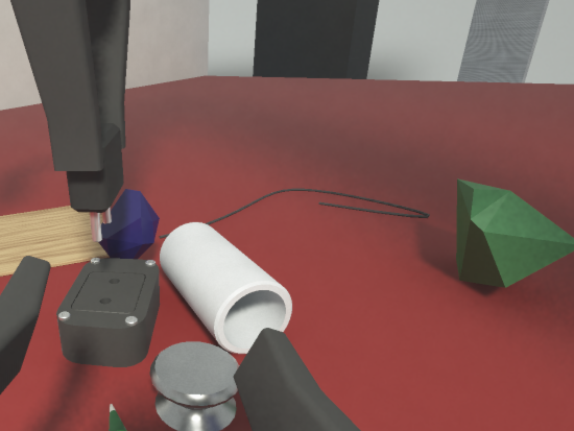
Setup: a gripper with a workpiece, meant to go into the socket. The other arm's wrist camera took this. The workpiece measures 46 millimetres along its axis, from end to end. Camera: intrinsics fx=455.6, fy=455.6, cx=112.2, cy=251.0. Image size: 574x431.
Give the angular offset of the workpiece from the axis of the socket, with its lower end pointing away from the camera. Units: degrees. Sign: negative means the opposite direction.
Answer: 2.7

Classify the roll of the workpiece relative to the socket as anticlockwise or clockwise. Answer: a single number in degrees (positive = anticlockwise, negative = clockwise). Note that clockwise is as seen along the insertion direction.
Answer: 0.0

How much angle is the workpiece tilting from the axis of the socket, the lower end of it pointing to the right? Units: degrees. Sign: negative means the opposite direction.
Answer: 0.6

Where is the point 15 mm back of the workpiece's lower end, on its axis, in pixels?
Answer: (99, 201)

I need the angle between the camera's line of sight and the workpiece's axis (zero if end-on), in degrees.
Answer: 64.4

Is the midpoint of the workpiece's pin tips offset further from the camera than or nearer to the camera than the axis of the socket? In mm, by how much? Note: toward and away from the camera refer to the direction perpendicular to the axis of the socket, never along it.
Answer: 0.4 mm further

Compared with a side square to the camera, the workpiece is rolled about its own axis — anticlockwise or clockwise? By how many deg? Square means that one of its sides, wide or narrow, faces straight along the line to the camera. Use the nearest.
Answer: 16.4° clockwise

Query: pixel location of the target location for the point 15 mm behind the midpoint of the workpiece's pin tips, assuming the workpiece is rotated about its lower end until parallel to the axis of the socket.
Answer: (99, 200)

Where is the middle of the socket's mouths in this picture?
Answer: (110, 290)

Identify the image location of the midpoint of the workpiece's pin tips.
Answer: (102, 231)

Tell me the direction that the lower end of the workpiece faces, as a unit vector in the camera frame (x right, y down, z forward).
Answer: [0.08, 0.88, 0.47]
